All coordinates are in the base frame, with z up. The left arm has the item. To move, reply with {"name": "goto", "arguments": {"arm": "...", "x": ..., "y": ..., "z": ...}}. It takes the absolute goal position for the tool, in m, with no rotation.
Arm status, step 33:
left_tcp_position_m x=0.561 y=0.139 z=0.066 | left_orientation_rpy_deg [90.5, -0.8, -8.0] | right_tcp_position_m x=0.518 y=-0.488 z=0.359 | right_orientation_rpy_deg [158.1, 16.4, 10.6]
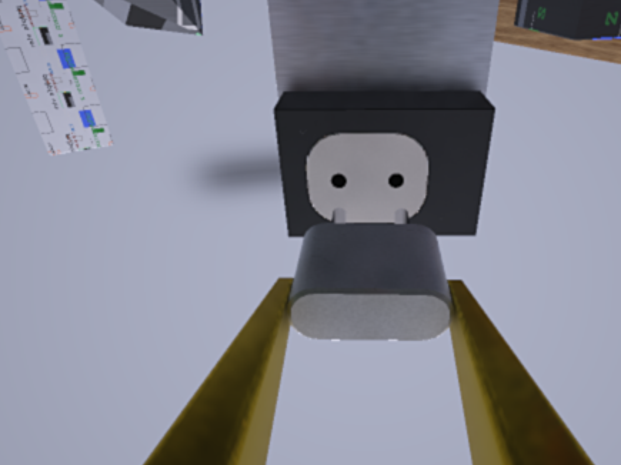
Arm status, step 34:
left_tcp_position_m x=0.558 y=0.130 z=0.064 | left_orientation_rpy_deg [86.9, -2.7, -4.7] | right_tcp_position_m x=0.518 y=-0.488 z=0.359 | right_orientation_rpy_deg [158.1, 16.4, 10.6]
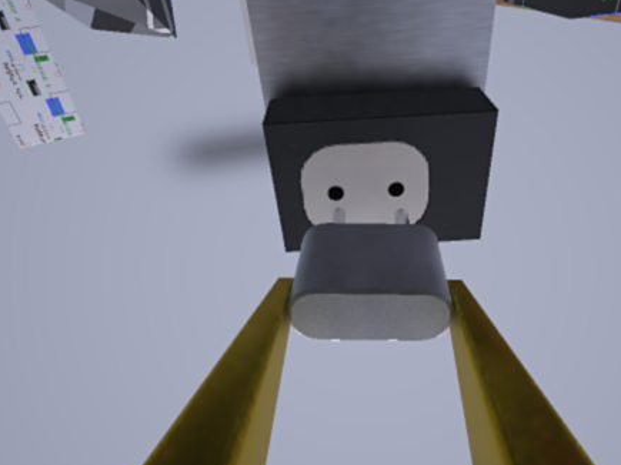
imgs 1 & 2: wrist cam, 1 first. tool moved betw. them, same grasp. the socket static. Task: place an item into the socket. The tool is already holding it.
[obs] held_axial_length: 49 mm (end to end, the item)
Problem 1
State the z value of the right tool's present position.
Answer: 0.359 m
